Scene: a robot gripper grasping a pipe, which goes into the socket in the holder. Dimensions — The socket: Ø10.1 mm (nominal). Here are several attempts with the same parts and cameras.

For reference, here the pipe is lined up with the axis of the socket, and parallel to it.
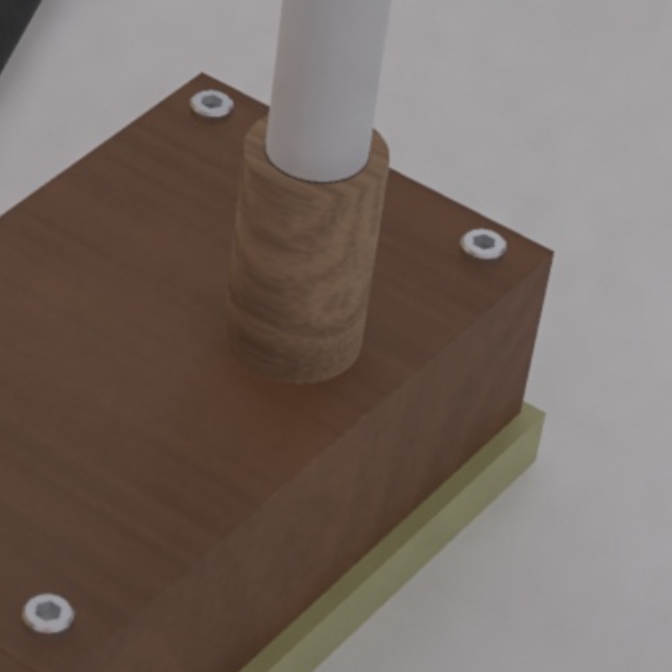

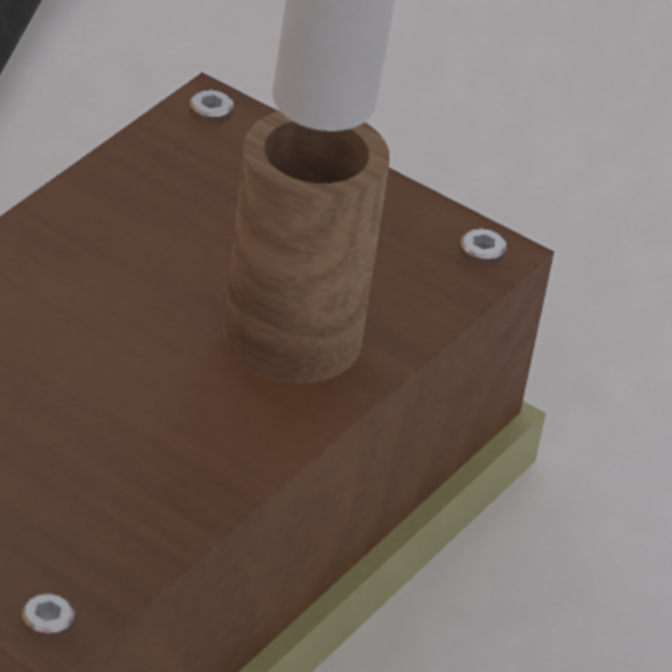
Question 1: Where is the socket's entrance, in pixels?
(316, 150)
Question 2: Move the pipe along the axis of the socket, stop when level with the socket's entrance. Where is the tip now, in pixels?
(317, 151)
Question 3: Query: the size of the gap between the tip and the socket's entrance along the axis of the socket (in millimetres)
6.5 mm

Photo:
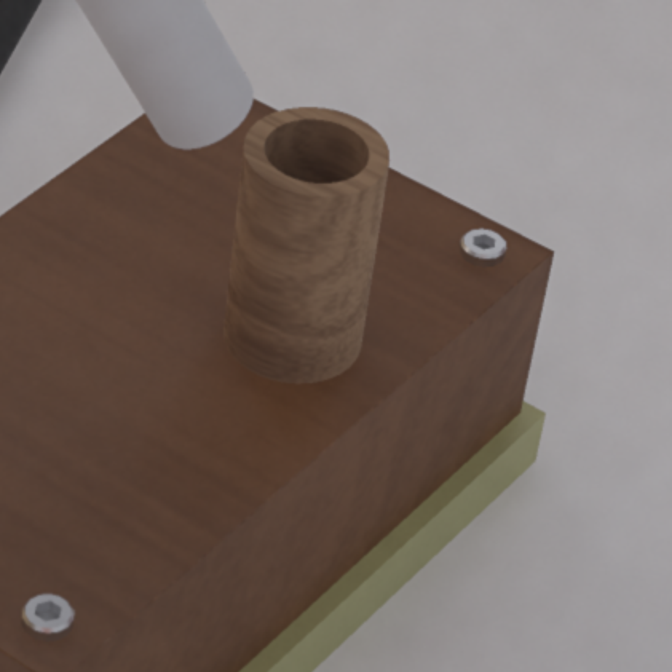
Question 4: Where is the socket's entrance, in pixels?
(316, 150)
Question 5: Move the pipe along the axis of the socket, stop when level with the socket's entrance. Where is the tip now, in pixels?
(200, 154)
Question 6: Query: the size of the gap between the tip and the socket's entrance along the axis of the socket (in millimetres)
5.5 mm

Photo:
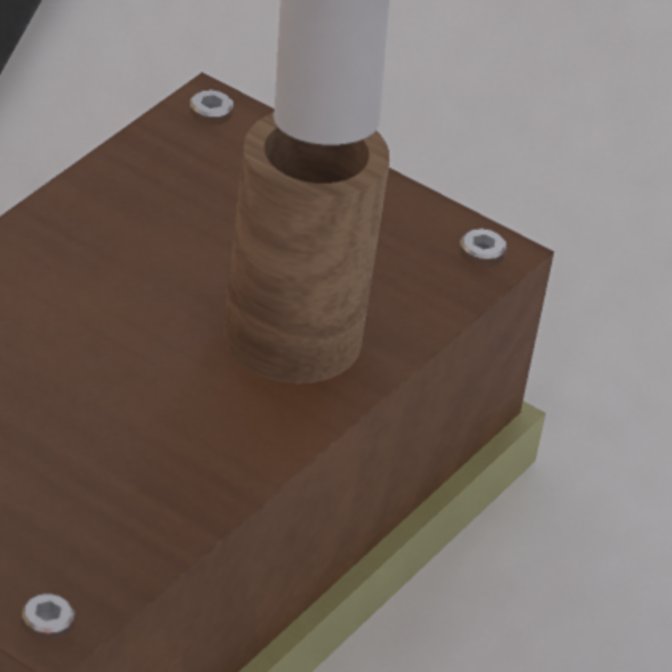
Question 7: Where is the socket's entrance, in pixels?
(316, 150)
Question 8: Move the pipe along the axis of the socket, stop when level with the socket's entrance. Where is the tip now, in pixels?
(319, 174)
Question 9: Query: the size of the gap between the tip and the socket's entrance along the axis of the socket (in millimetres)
6.7 mm

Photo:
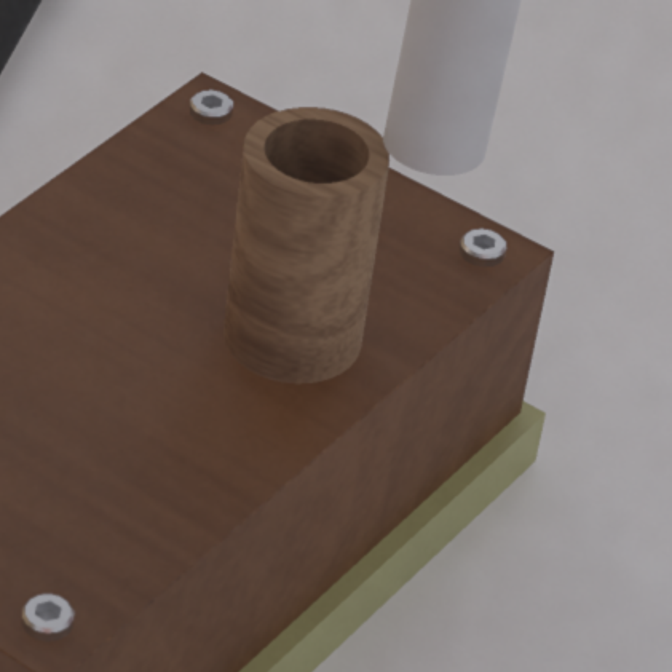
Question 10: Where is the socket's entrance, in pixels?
(316, 150)
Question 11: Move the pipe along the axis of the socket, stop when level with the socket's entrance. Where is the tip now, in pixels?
(433, 148)
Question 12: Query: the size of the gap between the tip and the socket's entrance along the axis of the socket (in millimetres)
0.4 mm

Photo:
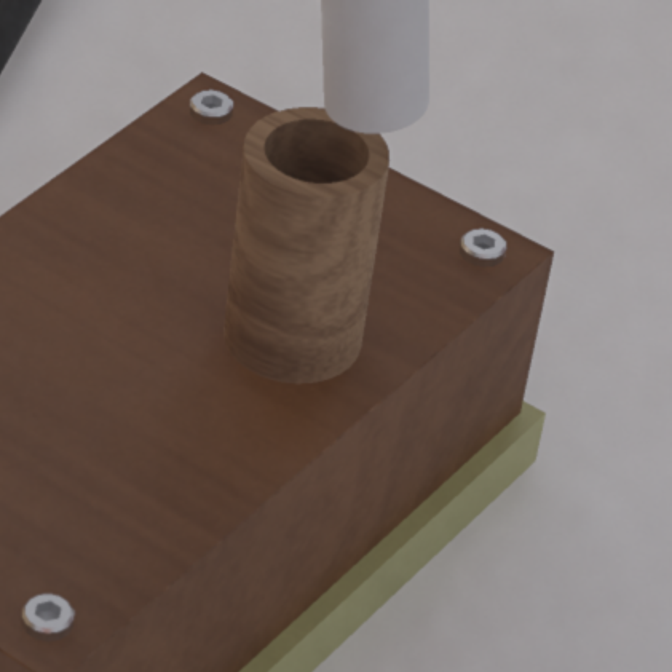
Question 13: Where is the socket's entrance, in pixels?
(316, 150)
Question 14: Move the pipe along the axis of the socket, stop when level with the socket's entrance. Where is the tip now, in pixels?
(368, 151)
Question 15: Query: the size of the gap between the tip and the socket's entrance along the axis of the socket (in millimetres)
6.1 mm

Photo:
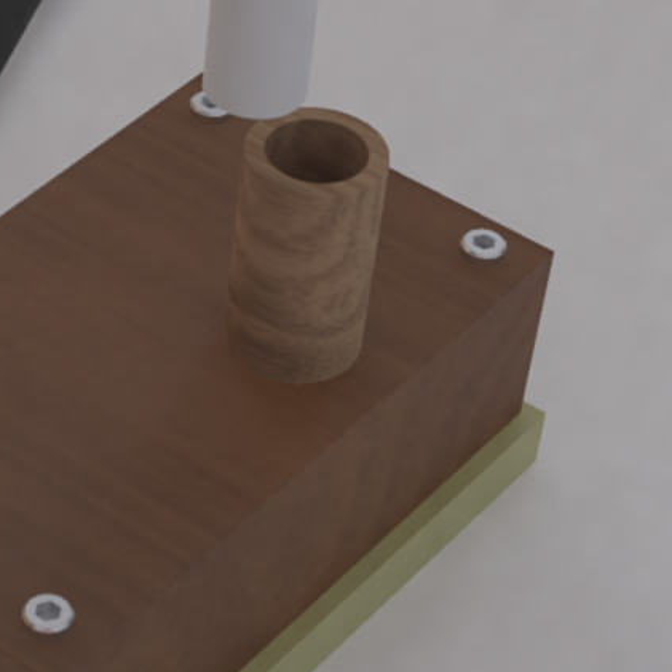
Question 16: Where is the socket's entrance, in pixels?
(316, 150)
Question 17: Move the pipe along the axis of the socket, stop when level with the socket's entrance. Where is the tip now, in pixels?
(247, 155)
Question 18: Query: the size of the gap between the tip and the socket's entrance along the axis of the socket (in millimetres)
8.0 mm

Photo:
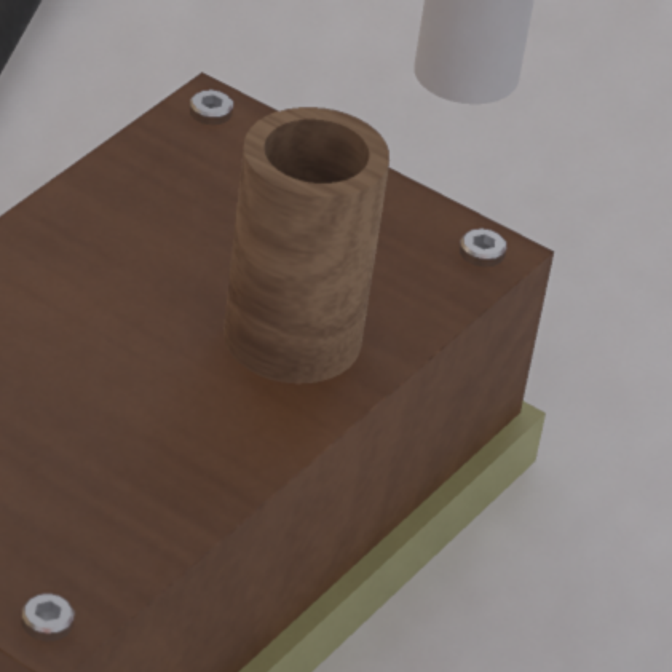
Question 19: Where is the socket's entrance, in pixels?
(316, 150)
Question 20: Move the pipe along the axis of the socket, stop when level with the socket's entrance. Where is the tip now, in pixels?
(453, 147)
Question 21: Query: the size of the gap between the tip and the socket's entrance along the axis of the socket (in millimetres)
8.8 mm
